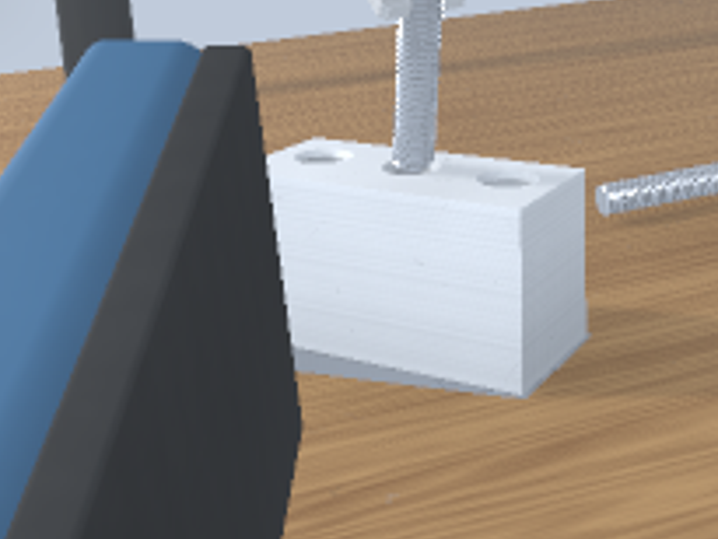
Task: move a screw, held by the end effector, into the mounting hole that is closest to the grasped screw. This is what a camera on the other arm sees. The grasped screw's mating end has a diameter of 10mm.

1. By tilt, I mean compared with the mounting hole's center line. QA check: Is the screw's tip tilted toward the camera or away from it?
The tip is tilted 20° away from the camera.

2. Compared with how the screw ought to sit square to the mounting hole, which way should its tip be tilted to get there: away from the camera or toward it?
Toward it

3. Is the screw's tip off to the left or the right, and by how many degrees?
The left, 3°
